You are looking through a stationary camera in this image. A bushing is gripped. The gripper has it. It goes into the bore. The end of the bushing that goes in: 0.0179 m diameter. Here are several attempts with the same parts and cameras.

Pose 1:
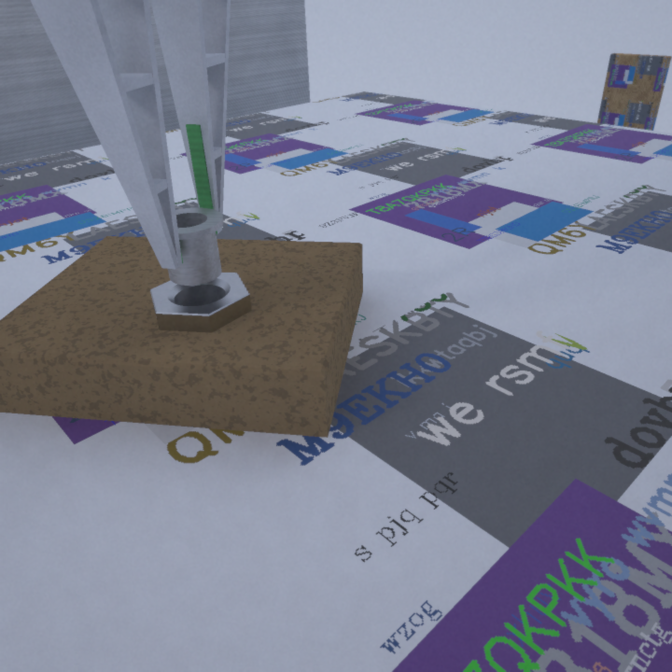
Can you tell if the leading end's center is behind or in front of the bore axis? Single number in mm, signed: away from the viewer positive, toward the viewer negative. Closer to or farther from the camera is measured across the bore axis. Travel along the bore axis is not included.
0.0

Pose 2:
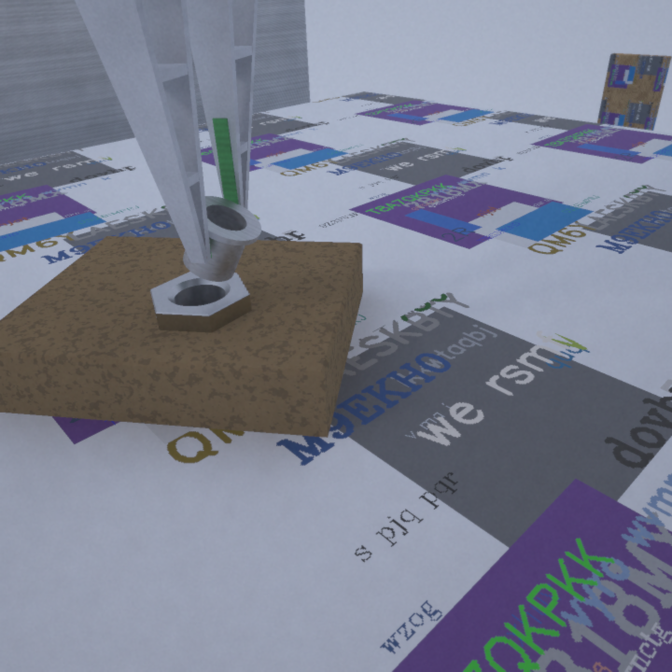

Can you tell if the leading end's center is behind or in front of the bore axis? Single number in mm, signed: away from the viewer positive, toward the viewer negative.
-2.3

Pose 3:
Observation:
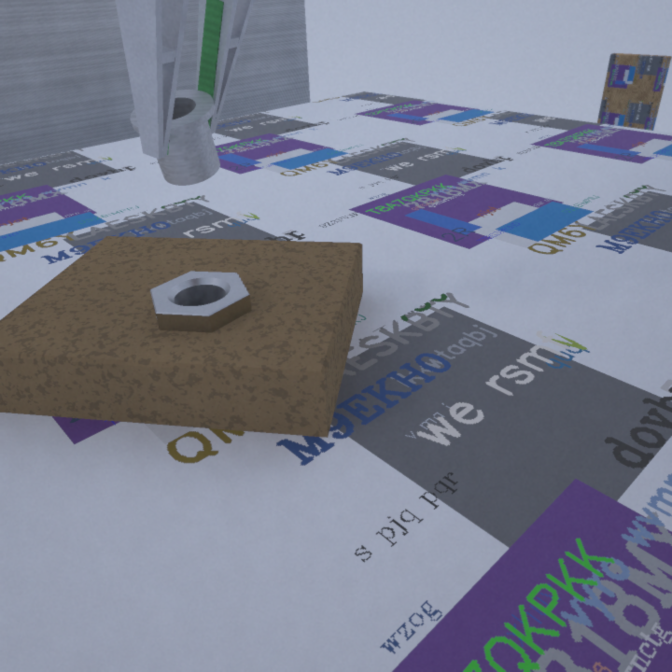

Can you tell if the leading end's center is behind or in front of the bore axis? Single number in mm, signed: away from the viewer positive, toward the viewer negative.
-2.9

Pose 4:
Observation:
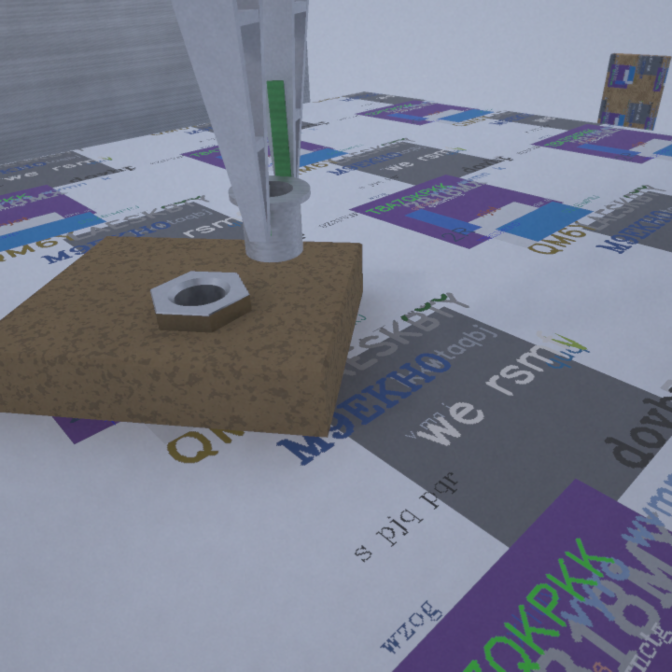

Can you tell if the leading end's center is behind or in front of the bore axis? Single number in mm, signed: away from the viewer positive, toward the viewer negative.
-19.9

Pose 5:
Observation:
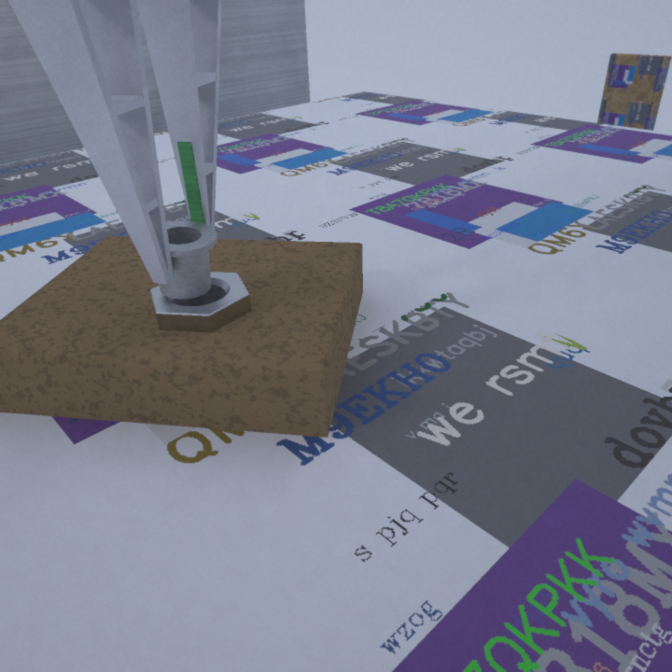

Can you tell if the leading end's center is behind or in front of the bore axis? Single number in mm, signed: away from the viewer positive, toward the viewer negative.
2.8

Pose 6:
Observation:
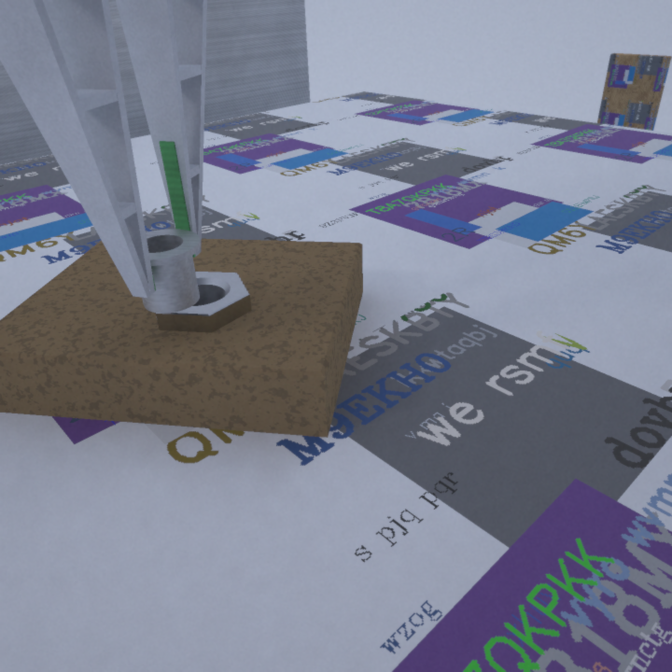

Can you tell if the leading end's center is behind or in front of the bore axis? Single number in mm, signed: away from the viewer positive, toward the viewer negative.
-14.0

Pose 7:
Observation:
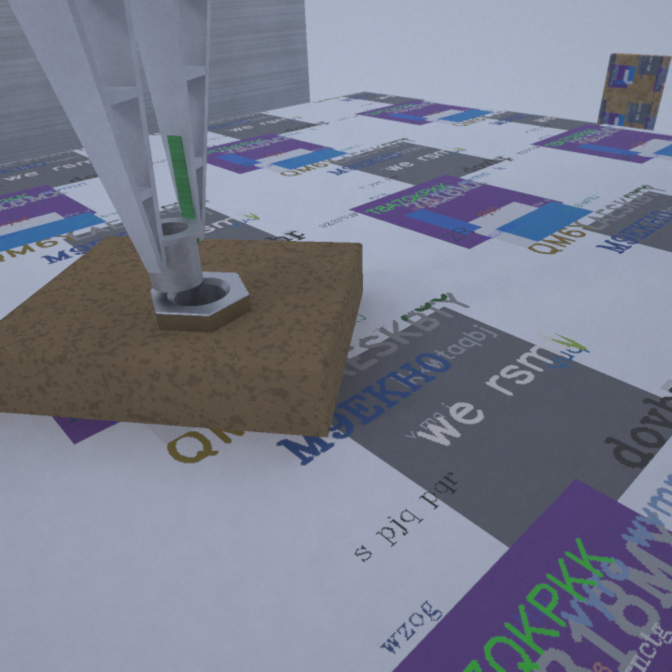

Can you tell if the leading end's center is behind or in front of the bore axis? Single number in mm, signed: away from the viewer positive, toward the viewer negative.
4.3

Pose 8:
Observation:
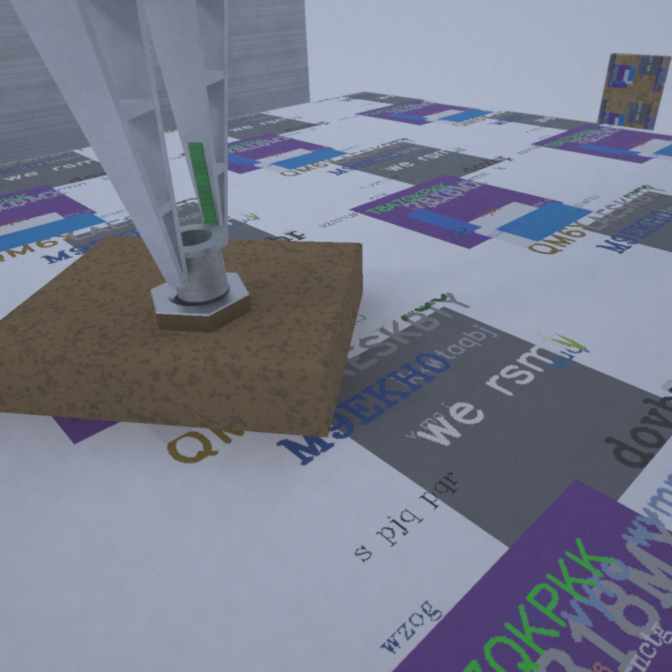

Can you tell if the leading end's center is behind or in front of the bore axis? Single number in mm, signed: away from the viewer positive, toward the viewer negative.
-1.6
